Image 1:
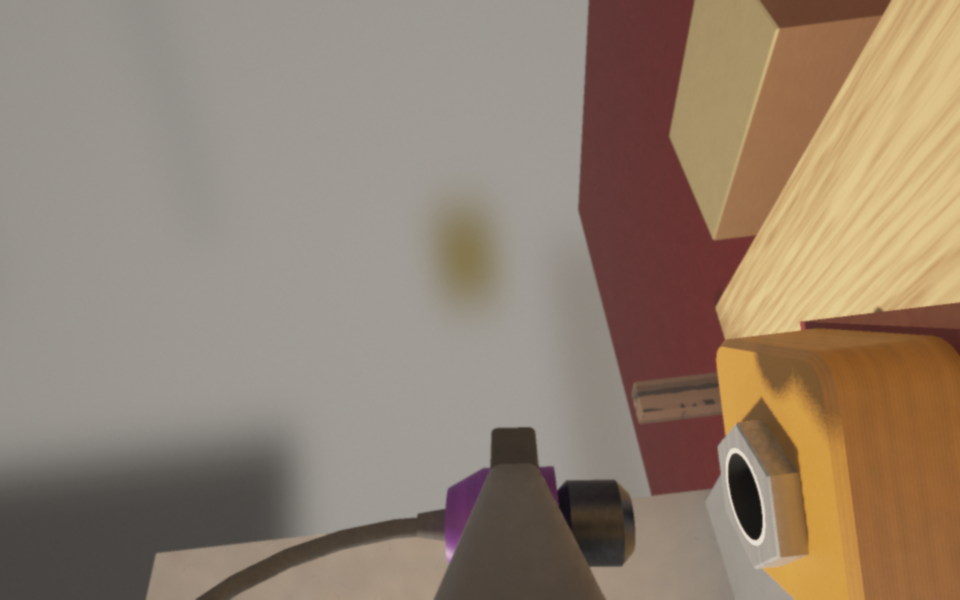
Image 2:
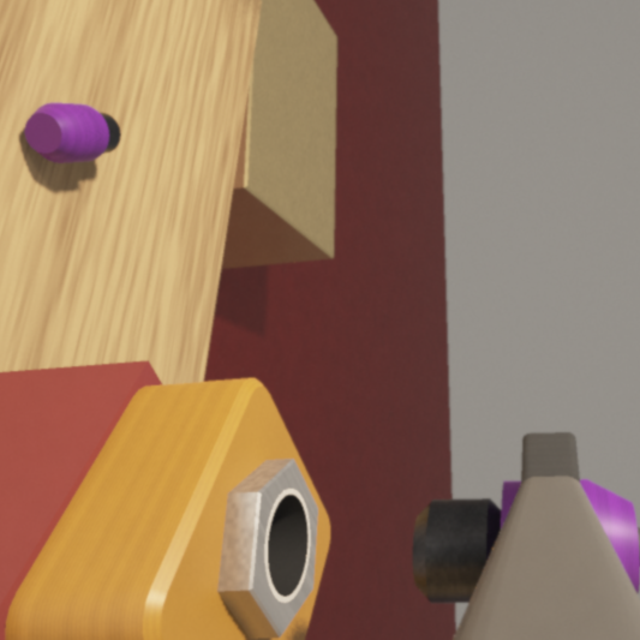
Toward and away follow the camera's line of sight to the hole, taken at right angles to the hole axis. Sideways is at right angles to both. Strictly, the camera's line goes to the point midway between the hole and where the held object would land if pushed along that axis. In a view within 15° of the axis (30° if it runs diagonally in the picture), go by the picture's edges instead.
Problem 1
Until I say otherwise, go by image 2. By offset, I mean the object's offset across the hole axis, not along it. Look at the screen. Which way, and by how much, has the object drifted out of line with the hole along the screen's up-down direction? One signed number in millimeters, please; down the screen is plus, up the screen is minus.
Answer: +1.9 mm

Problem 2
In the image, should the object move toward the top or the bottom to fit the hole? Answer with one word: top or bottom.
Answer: top

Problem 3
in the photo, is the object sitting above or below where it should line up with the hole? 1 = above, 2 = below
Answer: 2

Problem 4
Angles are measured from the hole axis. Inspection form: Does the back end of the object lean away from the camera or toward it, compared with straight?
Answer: The back end leans 5.1° away from the camera.

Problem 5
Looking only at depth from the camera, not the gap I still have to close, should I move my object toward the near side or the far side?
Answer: Toward the far side.

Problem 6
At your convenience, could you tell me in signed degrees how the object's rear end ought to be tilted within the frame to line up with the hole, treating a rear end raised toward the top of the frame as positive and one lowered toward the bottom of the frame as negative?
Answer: +1.5°
